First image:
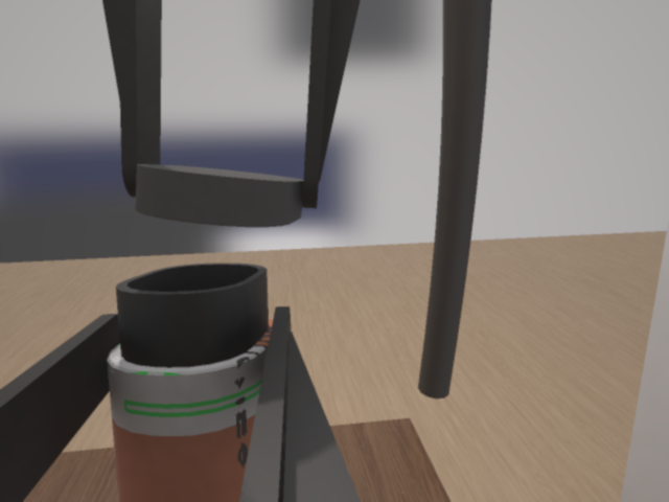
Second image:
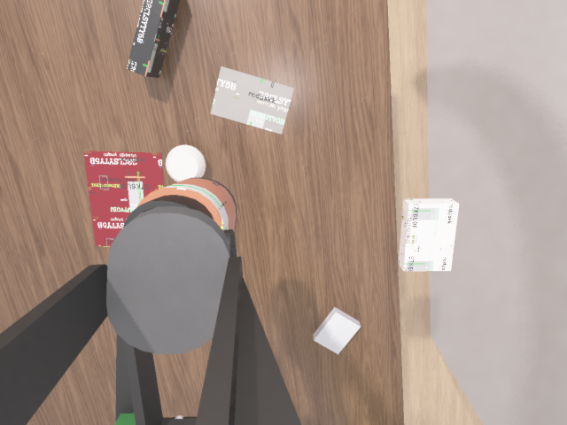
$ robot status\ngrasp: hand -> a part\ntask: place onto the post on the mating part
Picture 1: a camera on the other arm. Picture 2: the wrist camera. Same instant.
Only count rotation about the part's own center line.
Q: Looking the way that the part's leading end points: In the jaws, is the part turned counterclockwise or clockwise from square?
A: clockwise
